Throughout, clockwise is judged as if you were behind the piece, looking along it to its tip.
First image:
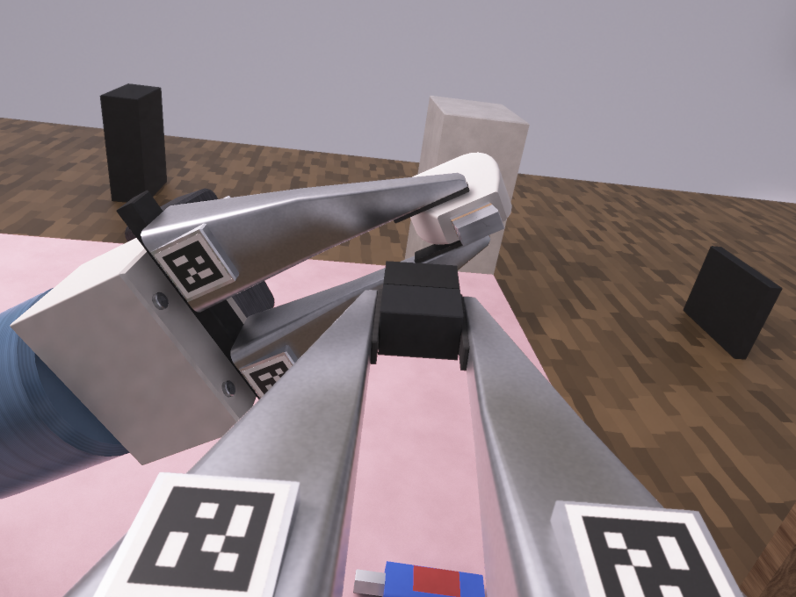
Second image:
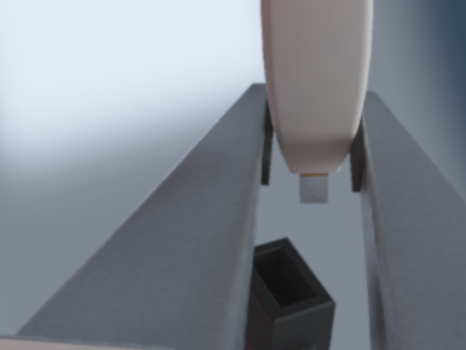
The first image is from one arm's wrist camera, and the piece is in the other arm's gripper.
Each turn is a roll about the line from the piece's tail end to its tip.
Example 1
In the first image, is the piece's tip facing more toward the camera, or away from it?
Toward
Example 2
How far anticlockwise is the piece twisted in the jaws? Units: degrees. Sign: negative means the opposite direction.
3
